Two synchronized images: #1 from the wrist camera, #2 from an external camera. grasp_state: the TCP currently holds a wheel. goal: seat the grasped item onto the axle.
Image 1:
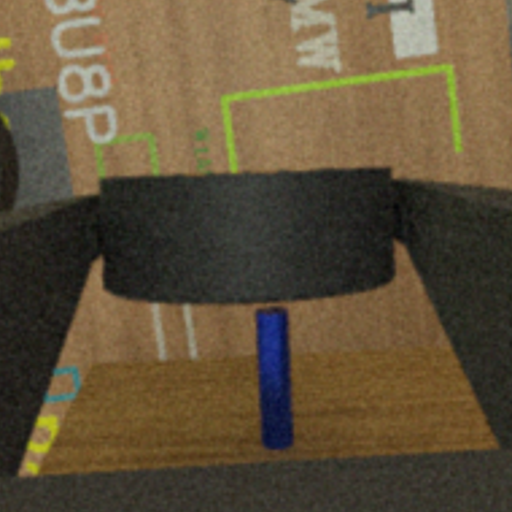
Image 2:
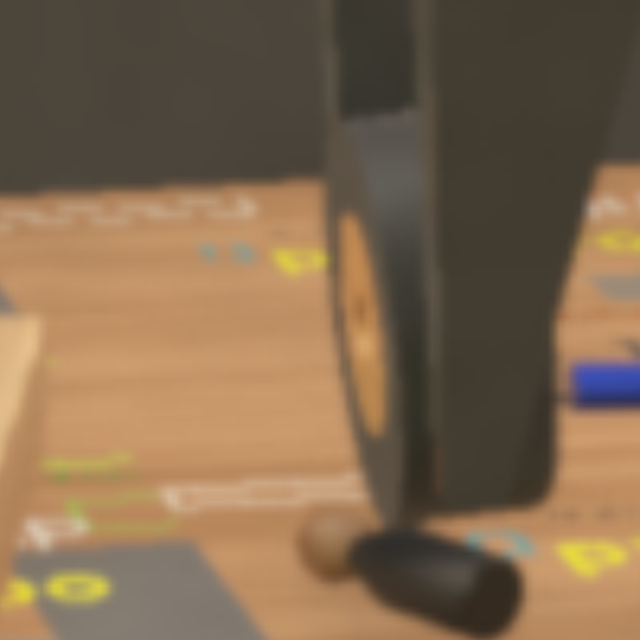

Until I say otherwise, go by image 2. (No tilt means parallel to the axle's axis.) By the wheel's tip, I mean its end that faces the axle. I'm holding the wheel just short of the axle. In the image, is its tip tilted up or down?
Up
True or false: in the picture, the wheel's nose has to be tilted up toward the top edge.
False
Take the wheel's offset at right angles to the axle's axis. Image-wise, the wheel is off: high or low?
High
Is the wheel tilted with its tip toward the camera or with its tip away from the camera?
It's tilted 2° with its tip toward the camera.
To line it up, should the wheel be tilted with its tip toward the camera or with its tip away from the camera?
Tilt it 2° with its tip away from the camera.
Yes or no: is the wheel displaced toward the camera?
Yes
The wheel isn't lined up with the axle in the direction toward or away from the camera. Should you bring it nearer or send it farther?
Farther
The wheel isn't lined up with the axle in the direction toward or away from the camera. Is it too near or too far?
Too near
